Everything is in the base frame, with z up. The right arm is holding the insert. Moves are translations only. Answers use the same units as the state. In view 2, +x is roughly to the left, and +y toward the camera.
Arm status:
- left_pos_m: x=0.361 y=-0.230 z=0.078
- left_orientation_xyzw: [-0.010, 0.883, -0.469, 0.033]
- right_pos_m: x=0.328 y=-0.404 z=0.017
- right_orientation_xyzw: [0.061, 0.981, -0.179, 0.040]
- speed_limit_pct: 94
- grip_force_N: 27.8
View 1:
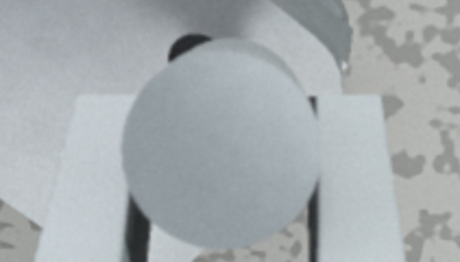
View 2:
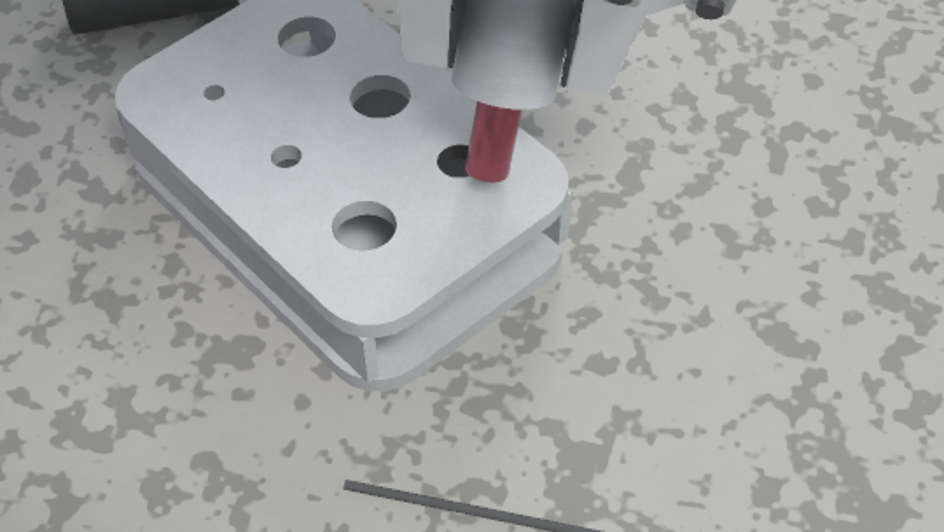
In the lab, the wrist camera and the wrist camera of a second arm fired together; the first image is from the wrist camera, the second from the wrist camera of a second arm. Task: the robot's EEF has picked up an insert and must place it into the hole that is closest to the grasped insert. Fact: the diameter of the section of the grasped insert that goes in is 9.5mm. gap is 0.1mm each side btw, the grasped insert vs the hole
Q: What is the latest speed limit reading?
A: 94%
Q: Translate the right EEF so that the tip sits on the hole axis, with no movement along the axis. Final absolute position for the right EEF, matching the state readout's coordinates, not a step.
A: x=0.334 y=-0.410 z=0.017
